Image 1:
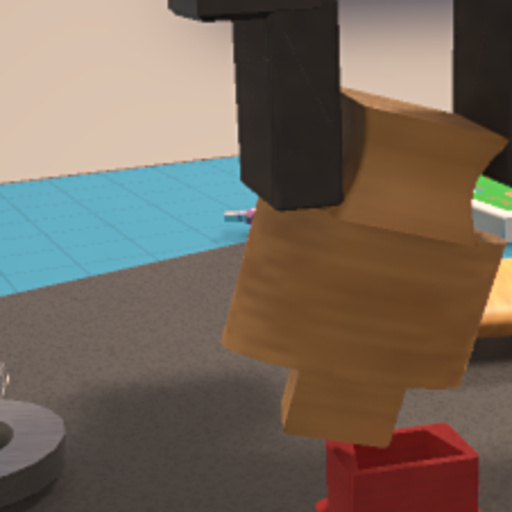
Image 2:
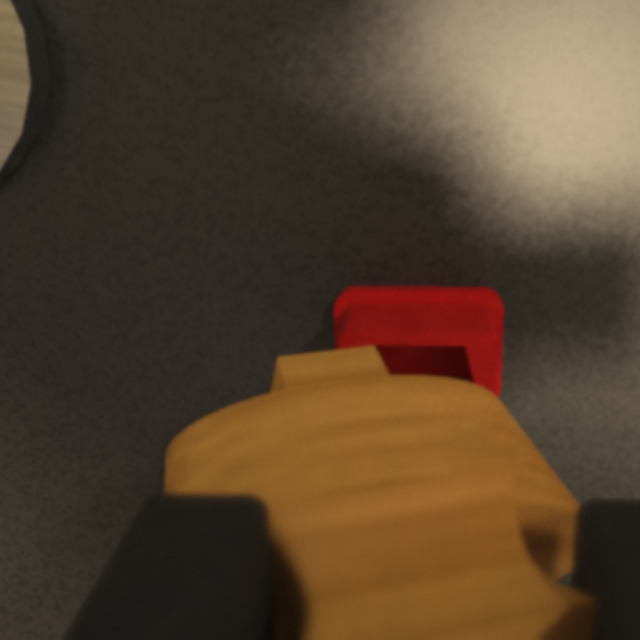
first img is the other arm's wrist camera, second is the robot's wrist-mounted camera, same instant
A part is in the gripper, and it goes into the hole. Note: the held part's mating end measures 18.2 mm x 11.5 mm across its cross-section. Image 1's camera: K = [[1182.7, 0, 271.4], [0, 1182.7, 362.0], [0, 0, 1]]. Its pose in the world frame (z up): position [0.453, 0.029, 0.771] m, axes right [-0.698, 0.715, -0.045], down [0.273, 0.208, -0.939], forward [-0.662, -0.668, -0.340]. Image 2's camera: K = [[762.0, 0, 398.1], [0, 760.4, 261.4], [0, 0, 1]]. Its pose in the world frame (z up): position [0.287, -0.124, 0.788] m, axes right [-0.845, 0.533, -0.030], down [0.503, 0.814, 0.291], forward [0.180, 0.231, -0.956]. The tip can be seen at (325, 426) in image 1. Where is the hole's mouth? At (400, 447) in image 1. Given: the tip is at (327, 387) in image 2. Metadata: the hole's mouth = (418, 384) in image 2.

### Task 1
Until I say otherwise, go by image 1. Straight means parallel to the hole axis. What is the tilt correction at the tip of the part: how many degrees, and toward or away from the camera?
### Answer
2° away from the camera
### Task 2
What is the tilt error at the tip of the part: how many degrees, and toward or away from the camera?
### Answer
2° toward the camera
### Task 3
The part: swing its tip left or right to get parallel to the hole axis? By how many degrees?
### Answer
17° right
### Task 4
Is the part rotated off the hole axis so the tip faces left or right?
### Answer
left
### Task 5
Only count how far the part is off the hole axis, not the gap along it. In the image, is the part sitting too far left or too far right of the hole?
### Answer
Left
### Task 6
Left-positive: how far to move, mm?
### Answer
-12.2 mm
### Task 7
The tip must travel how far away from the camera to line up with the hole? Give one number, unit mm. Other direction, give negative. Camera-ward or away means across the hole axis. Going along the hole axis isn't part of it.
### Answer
2.0
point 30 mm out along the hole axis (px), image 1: (399, 272)
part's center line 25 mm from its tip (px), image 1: (367, 282)
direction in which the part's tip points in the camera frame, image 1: [-0.25, 0.91, 0.32]
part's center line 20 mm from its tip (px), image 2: (358, 474)
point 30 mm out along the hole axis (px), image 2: (416, 513)
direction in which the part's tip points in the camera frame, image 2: [-0.26, -0.33, 0.91]
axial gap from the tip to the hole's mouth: 4.9 mm
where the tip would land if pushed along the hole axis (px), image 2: (331, 371)
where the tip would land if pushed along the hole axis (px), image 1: (326, 453)
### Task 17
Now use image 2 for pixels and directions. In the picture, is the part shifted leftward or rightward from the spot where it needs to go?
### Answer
It's shifted leftward.
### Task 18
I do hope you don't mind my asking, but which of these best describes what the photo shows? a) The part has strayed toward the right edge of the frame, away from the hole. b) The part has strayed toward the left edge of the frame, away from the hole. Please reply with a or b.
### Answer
b
